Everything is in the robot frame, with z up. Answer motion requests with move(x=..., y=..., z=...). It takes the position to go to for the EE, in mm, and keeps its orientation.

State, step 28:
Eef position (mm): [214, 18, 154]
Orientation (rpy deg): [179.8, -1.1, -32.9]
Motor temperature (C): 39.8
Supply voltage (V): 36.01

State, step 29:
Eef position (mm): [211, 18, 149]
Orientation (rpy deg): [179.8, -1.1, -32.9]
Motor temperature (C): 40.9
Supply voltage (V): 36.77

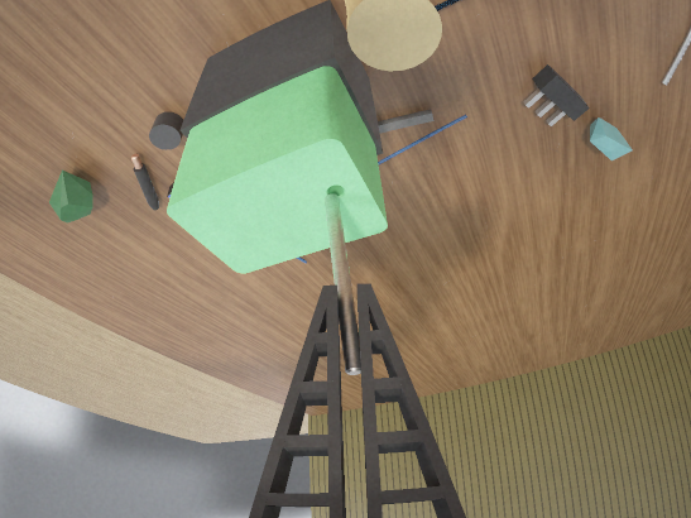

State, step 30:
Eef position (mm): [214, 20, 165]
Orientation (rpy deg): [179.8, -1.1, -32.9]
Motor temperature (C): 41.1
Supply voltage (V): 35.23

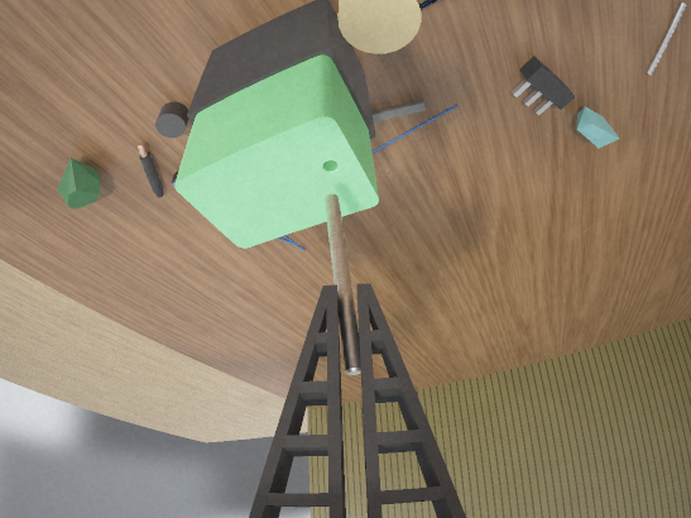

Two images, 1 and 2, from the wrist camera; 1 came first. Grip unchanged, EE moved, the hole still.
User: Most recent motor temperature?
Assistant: 41.1 C

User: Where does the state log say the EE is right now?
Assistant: [214, 20, 165]

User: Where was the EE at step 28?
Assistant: [214, 18, 154]

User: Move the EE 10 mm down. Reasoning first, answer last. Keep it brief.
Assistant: Now at [214, 20, 165]
Move by [0, 0, -10]
x: 214 + 0 = 214
y: 20 + 0 = 20
z: 165 - 10 = 155
So: move(x=214, y=20, z=155)
